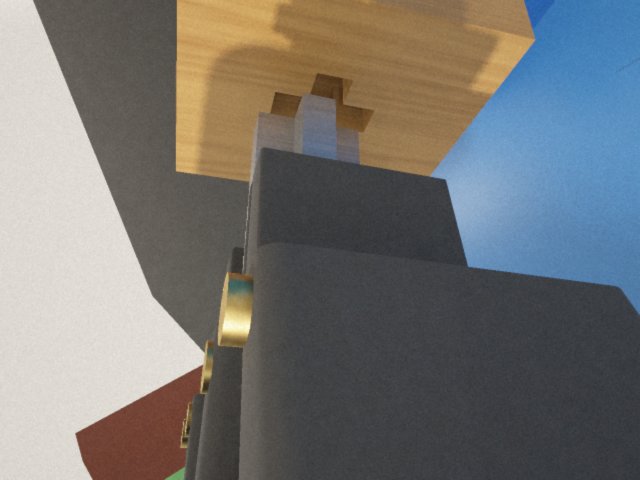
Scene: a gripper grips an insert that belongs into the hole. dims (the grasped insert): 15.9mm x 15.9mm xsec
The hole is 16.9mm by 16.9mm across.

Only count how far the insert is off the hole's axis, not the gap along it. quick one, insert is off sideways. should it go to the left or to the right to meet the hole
to the right
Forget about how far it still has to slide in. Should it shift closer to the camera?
No
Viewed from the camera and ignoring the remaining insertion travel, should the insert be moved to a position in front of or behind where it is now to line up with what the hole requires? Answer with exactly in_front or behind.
behind
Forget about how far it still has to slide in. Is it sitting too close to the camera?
Yes
